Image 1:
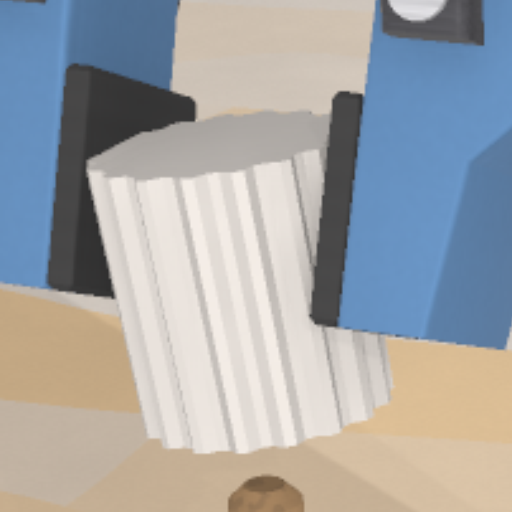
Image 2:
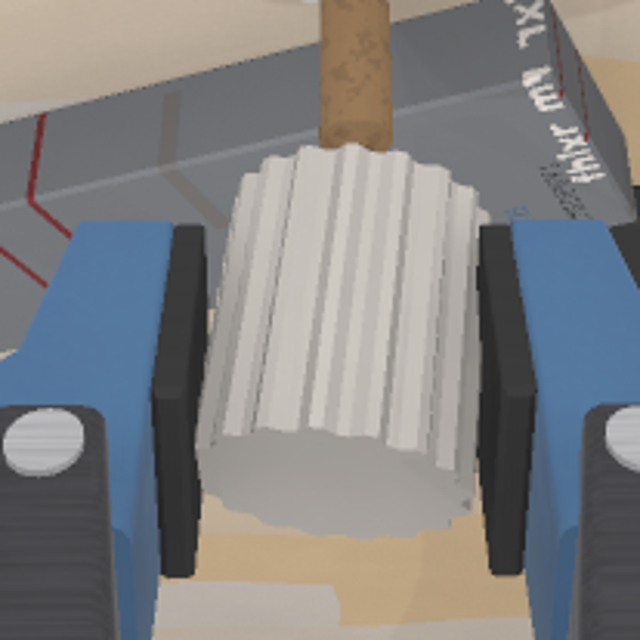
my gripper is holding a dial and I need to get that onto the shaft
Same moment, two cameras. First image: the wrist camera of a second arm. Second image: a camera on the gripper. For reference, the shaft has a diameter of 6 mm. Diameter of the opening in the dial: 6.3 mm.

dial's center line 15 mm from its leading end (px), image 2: (339, 403)

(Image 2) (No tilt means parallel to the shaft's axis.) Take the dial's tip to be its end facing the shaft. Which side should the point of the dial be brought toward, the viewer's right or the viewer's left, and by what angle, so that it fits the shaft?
The viewer's left, 7.0°

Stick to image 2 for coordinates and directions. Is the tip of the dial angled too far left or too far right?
Too far right
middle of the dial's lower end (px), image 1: (269, 407)
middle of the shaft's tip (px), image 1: (264, 483)

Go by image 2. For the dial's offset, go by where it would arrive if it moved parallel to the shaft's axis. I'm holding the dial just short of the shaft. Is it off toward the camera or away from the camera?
It's off toward the camera.

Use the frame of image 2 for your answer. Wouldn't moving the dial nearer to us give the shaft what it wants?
No
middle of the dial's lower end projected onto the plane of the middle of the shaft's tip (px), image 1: (276, 478)
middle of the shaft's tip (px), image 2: (356, 154)
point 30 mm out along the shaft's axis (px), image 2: (360, 545)
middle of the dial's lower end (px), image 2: (362, 213)
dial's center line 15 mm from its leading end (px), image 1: (232, 220)
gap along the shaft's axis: 6.0 mm
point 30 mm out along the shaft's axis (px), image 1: (229, 107)
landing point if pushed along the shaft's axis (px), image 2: (361, 145)

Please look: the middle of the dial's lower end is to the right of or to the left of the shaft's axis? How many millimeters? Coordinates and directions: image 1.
right, 1.0 mm
